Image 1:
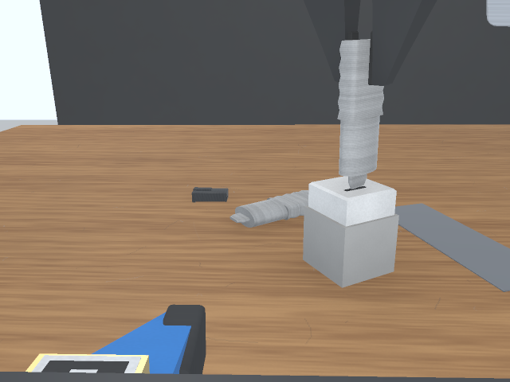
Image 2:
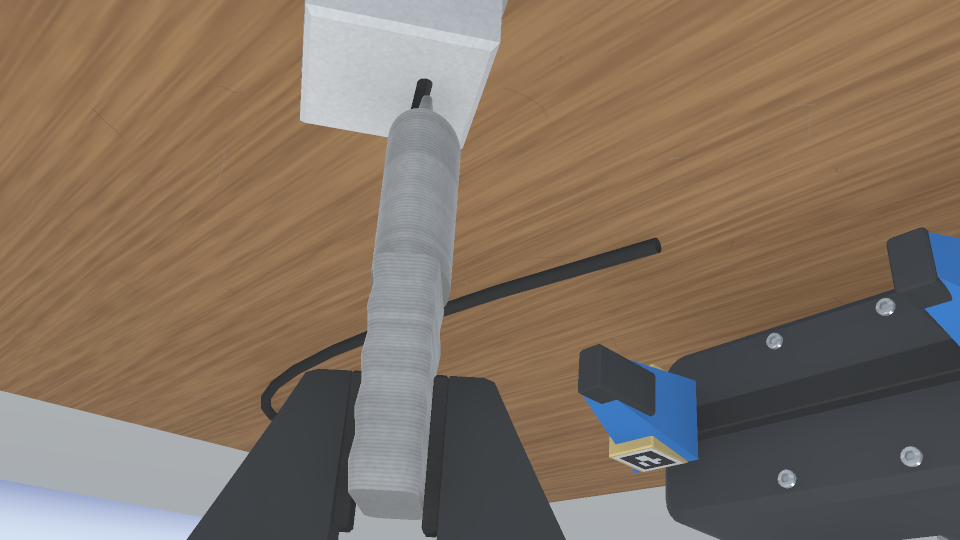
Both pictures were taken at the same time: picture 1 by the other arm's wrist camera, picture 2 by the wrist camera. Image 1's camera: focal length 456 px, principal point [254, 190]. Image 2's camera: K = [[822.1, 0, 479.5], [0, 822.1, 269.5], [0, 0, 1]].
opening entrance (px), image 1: [355, 188]
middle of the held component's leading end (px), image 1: [357, 186]
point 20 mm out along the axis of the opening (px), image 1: [357, 144]
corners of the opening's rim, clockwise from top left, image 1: [342, 190], [363, 185], [367, 187], [346, 191]
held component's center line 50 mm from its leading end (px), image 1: [362, 68]
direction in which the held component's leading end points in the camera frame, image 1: [0.03, 0.94, 0.33]
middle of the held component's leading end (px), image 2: [428, 112]
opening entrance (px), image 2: [420, 102]
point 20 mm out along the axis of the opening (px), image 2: [408, 209]
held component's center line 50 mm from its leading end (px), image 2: [397, 419]
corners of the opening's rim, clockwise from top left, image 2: [418, 77], [433, 80], [421, 125], [407, 122]
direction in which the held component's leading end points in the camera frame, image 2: [0.05, -0.90, 0.44]
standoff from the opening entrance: 1 mm
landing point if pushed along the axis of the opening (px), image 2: [429, 105]
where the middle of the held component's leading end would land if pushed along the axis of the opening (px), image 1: [357, 189]
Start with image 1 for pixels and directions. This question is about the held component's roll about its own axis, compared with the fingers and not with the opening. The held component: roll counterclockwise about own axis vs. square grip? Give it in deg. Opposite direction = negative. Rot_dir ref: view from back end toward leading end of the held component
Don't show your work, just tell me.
0.0
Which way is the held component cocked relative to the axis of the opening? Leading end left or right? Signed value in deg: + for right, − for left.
0.7
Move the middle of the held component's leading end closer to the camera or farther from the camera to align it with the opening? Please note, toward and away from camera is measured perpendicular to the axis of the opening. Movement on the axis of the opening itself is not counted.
farther
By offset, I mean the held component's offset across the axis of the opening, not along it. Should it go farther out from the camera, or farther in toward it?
Farther out from the camera, 1 mm.
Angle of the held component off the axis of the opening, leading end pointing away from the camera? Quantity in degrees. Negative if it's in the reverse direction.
1.0
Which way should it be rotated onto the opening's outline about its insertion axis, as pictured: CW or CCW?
CW
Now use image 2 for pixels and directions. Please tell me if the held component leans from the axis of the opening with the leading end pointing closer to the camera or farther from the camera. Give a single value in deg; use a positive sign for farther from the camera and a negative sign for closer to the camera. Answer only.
-1.2
